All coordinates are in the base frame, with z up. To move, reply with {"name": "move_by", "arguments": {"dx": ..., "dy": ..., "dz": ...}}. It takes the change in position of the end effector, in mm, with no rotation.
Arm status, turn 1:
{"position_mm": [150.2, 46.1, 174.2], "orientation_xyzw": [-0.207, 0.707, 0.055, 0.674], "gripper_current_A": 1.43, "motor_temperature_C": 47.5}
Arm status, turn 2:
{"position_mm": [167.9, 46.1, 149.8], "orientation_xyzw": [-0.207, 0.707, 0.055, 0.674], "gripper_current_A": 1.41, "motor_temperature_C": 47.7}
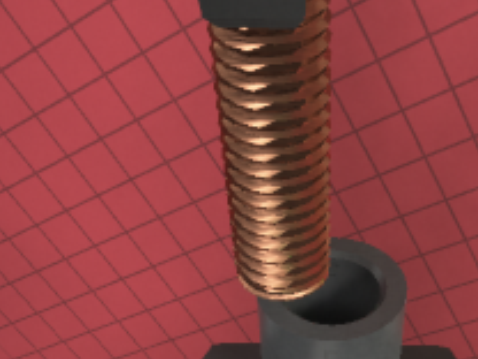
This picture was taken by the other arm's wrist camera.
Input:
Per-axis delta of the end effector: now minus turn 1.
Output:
[17.7, 0.0, -24.4]

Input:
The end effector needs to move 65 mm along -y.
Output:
{"name": "move_by", "arguments": {"dx": 0.0, "dy": -65.0, "dz": 0.0}}
